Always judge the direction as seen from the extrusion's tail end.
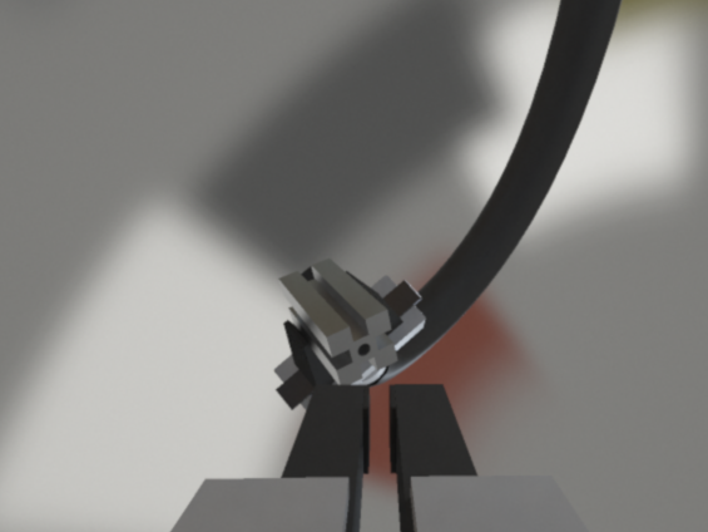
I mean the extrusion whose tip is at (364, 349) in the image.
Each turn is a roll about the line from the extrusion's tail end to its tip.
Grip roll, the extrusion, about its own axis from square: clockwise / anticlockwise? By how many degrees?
anticlockwise, 20 degrees

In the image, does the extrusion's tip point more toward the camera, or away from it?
toward
